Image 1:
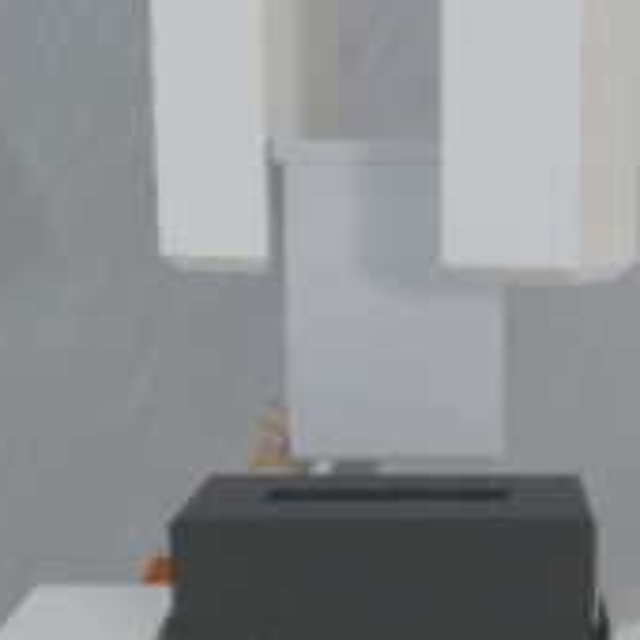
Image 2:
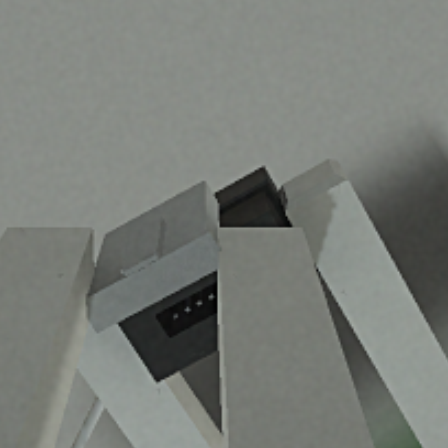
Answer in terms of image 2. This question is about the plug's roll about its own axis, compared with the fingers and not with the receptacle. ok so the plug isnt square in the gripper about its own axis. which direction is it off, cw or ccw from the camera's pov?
ccw

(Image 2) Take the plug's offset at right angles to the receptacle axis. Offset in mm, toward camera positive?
14.9 mm

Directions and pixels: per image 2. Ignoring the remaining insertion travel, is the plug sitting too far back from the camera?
No.

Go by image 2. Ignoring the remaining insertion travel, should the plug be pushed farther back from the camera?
Yes.

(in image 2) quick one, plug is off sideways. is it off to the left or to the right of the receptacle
to the left

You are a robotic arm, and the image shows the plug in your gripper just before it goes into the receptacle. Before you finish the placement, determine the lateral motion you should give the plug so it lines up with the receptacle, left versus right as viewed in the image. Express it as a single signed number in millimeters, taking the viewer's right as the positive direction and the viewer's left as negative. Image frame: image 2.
+9.6 mm

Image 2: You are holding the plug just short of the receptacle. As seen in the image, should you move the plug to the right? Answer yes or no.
Yes
